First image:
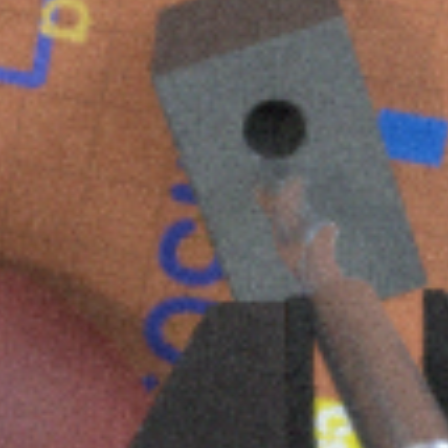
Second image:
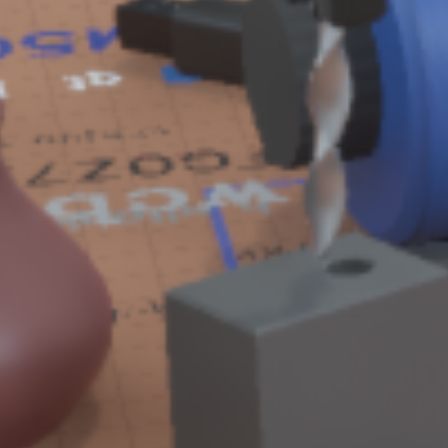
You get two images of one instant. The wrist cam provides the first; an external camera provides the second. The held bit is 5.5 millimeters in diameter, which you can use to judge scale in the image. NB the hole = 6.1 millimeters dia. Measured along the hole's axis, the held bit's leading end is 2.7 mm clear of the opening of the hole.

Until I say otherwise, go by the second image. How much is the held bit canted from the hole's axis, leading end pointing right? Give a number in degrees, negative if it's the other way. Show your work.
Leading end at (321,249)
20 mm back along its center line: (328,101)
If it were straight, that would be at (313,97)
The difference has a component of 14.6 px right
At about 8.21 px/mm, that's 14.6 / 8.21 = 1.8 mm
Its back end leans asin(1.8 / 20) = 5° that way, so its leading end points left
Answer: -5

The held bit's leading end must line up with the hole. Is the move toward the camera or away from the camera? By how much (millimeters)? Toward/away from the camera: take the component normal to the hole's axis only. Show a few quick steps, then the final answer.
The second image: leading end at (321,249), hole at (348,265)
The first image: leading end at (277,175), hole at (275,131)
Let g be the gap along the axis, d the offset away from the second image's camera, and s the offset to the right in the second image
s ≈ -3.3 mm
In the second image it looks 2.1 mm out along the axis: 0.93 g + 0.36 d = 2.1
In the first image it looks -0.4 mm across the axis (right is positive): -0.9 d + 0.44 s = -0.4
Solving: g = 2.7 mm, d = -1.2 mm
Answer: away, 1.2 mm

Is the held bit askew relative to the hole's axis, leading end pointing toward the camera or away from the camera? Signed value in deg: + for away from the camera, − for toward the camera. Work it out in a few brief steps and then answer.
Leading end at (321,249)
20 mm back along its center line: (328,101)
If it were straight, that would be at (313,97)
The difference has a component of 3.7 px toward the camera
At about 2.66 px/mm, that's 3.7 / 2.66 = 1.4 mm
Its back end leans asin(1.4 / 20) = 4° that way, so its leading end points away from the camera
Answer: 4

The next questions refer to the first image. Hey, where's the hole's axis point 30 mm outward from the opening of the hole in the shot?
(295,264)

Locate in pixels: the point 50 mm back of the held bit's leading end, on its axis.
(396,420)

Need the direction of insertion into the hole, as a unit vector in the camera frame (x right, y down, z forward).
[-0.08, -0.26, 0.96]

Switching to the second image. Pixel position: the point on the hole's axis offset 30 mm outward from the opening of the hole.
(337,36)

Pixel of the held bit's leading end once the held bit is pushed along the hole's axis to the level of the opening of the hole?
(322,270)

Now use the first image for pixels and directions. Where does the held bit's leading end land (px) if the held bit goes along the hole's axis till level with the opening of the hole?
(276,165)
